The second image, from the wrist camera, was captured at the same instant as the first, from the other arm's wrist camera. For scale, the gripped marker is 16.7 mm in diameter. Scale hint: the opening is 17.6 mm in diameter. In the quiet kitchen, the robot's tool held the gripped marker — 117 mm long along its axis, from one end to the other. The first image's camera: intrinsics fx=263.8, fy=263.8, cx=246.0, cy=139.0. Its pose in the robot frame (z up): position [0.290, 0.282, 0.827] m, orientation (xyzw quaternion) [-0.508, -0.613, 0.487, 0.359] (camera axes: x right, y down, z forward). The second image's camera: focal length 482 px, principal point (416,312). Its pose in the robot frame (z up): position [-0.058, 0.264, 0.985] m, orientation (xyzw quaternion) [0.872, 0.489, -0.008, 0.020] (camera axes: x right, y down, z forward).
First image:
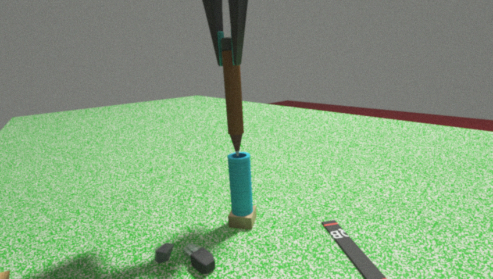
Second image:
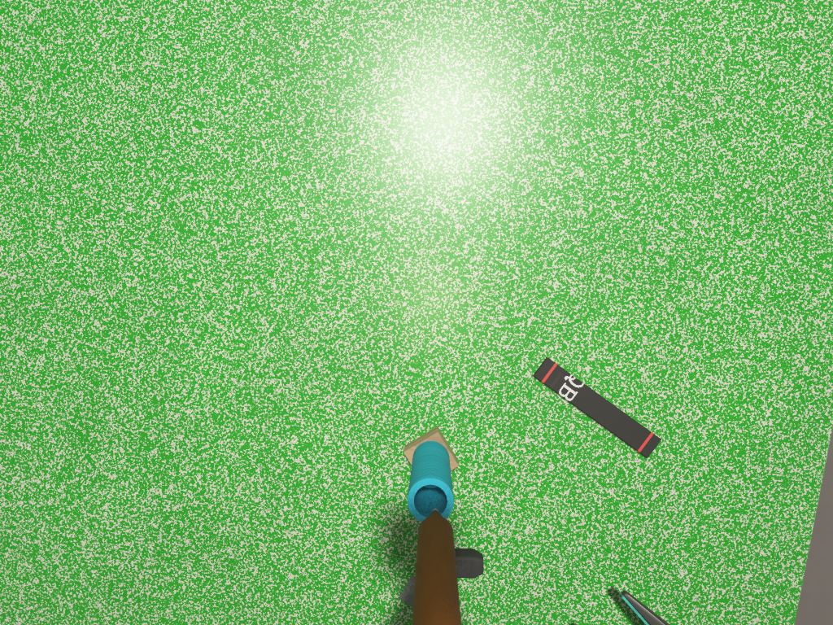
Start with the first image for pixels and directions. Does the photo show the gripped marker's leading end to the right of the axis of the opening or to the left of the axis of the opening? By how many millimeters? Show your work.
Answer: Leading end at (237,156), opening at (238,155)
Gap along the axis ≈ 1.1 mm
Pushed straight in, it lands at (237,156)
Its miss has a component of 1.2 px to the left
Scale that way ≈ 0.94 px/mm
Offset = 1.2 / 0.94 = 1.3 mm
Final answer: Left, 1.3 mm
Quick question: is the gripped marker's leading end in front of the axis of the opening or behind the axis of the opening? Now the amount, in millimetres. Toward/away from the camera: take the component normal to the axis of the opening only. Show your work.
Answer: The first image: leading end at (237,156), opening at (238,155)
The second image: leading end at (435,509), opening at (430,501)
Let g be the gap along the axis, d the offset away from the first image's camera, and s the offset to the right in the first image
s ≈ -1.3 mm
In the first image it looks -0.5 mm out along the axis: 0.95 g + 0.32 d = -0.5
In the second image it looks 4.0 mm out along the axis: 0.39 g - 0.61 d - 0.69 s = 4.0
Solving: g = 1.0 mm, d = -4.5 mm
Final answer: In front, 4.5 mm
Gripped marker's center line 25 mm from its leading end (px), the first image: (236,133)
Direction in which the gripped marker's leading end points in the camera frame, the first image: [0.05, 0.96, 0.27]
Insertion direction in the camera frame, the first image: [0.05, 0.96, 0.27]
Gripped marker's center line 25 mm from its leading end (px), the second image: (435,532)
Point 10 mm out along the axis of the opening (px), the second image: (430,509)
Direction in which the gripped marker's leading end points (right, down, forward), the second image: [0.03, -0.03, 1.00]
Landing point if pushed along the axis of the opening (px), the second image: (435,508)
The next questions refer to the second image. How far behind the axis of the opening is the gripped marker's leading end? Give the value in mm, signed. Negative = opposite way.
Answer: +4.0
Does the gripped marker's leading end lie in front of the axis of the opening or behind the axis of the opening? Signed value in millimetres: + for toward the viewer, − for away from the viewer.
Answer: -4.0
